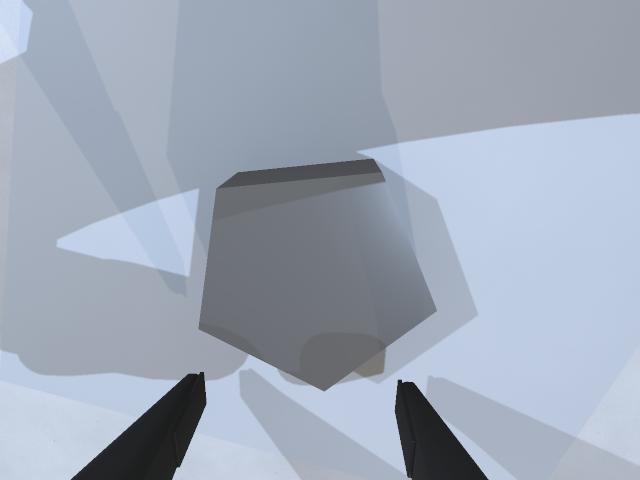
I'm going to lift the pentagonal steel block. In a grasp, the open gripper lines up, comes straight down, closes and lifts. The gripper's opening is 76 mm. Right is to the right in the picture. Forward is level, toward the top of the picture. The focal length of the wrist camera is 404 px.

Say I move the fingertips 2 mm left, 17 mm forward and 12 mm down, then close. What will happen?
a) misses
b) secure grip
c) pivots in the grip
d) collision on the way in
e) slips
e
